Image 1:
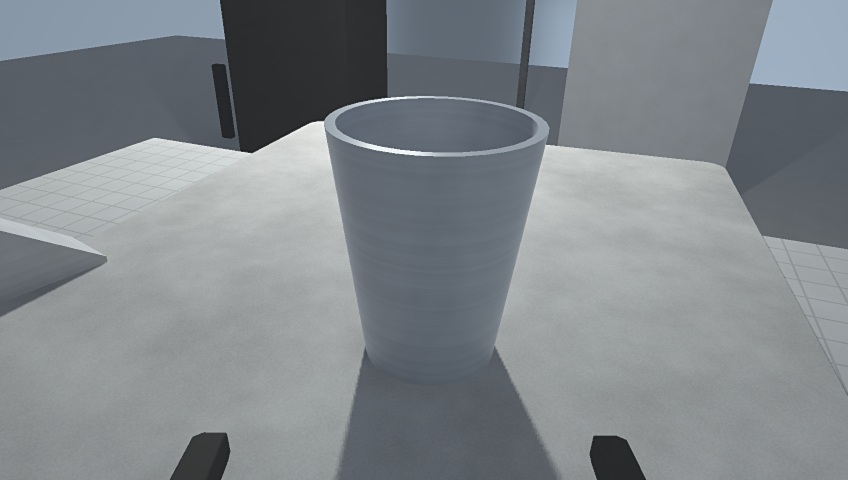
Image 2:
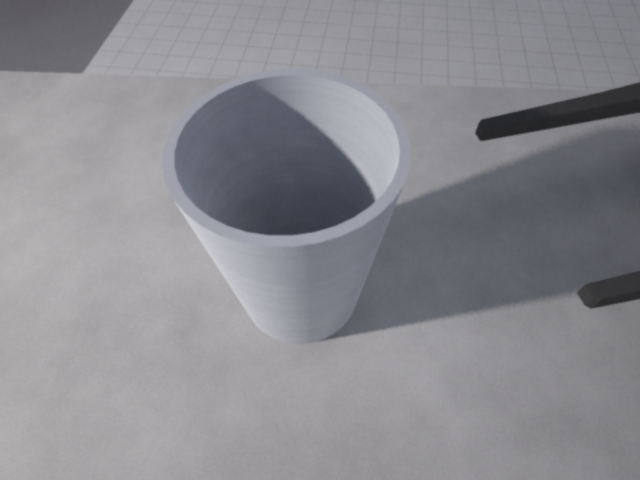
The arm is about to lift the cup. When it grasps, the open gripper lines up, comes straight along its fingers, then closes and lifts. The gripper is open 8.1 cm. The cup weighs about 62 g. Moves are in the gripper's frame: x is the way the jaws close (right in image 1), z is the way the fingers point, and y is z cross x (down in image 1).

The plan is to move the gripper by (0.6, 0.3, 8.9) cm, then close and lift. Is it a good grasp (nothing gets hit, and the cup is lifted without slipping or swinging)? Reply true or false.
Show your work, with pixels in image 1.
Open fingertips: (319, 259) and (538, 262)
Their height above the table: 4.1 cm
Way in: clear.
The fingers overlap it by 2.7 cm from their tips.
Width at the pads: 6.0 cm
Once gripped, the pads press on it about 10° from head-on.
Weight: about 62 g
Center of mass: (432, 248)
The pads can hold that.
Answer: true
